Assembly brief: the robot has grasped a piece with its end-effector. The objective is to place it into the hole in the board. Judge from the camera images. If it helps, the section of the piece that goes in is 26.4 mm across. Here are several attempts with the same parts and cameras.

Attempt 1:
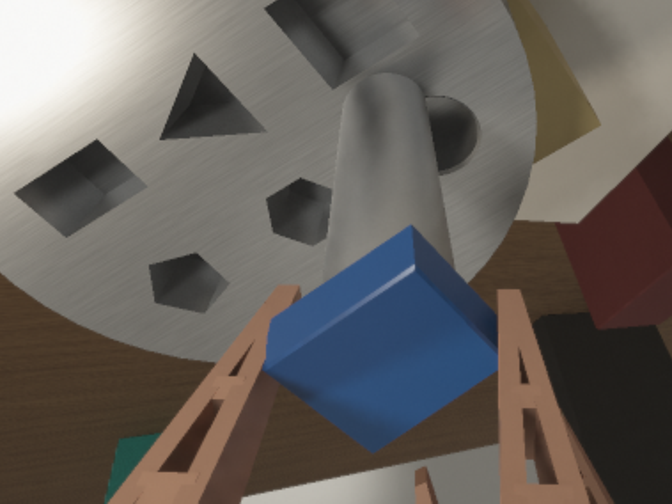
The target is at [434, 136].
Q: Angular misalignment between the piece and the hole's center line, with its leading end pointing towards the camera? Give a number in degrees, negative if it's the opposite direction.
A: -1

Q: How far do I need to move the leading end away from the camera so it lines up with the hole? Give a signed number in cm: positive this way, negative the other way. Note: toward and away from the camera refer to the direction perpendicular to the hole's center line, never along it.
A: 0.97
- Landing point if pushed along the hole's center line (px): [385, 107]
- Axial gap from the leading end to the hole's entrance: 0.18 cm

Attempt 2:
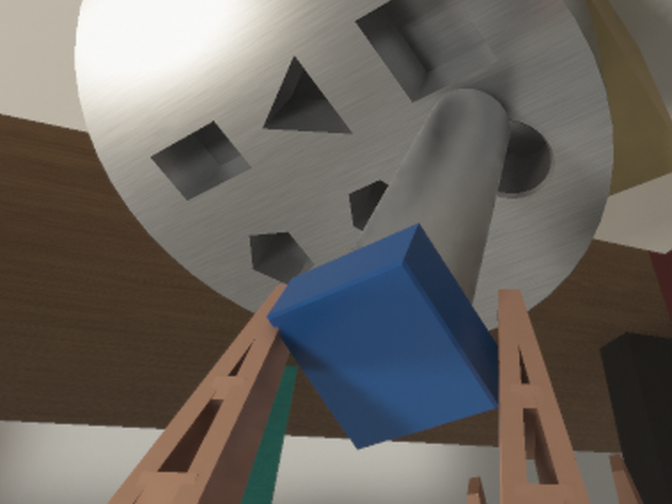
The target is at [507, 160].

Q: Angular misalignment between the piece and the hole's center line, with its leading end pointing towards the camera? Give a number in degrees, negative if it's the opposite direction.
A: -6

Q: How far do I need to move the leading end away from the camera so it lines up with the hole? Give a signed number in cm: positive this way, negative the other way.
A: 1.15
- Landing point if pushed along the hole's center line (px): [471, 121]
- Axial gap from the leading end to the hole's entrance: 0.31 cm
